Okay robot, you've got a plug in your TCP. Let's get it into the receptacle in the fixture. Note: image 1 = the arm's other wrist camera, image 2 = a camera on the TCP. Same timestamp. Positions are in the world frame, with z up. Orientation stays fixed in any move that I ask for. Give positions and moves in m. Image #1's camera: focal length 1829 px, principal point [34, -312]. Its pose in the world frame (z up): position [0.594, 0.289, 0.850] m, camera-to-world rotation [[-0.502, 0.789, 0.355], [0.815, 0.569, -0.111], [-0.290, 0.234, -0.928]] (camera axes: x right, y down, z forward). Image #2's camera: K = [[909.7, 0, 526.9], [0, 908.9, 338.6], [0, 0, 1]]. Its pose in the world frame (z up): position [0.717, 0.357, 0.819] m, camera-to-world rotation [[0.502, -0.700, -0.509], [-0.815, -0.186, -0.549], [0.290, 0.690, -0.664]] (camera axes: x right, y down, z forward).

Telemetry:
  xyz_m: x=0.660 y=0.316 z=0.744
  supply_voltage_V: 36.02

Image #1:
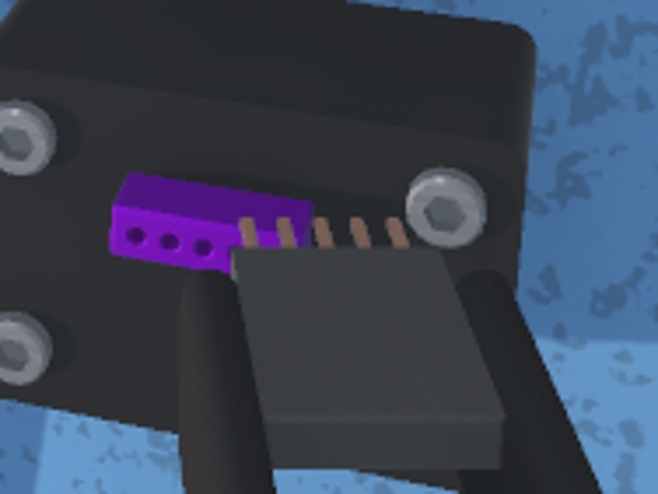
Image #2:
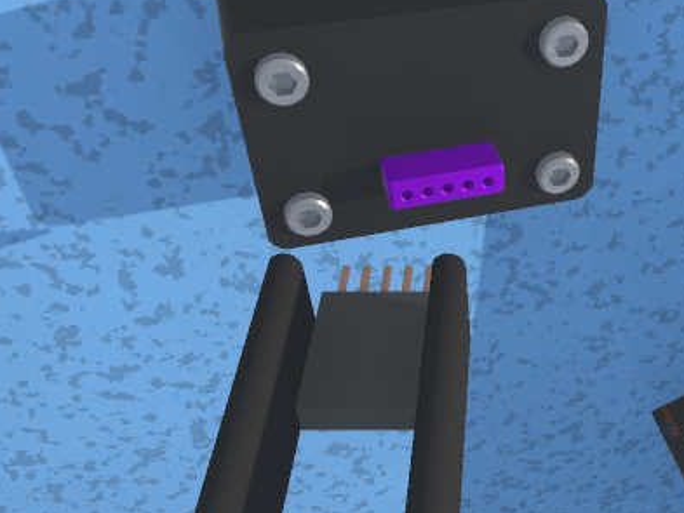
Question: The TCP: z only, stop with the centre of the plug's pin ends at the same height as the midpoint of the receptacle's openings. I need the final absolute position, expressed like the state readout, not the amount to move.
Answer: x=0.660 y=0.316 z=0.739
